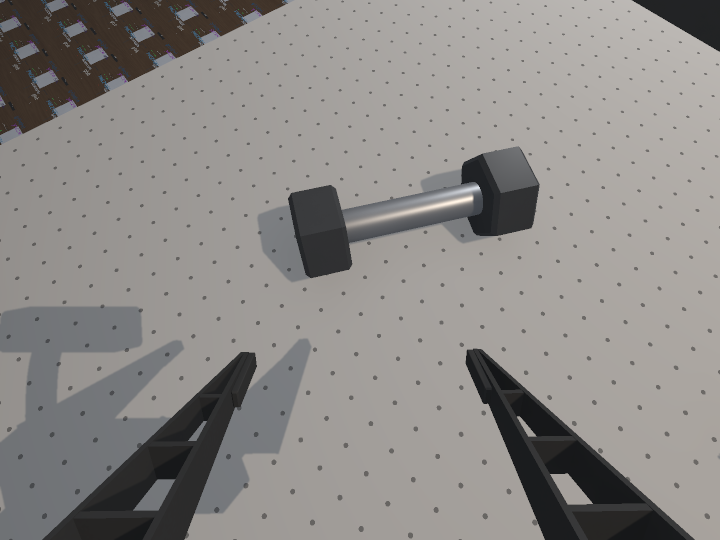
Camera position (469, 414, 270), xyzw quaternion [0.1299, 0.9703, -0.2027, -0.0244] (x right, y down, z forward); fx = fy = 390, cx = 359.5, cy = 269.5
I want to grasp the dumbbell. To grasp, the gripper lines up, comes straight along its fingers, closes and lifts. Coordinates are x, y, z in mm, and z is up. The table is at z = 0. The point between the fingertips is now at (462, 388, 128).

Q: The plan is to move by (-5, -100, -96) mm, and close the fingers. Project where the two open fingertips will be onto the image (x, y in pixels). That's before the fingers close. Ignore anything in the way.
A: (274, 242) and (385, 240)

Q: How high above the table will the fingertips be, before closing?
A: 32 mm

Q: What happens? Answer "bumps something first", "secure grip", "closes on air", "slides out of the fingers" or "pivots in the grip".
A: pivots in the grip
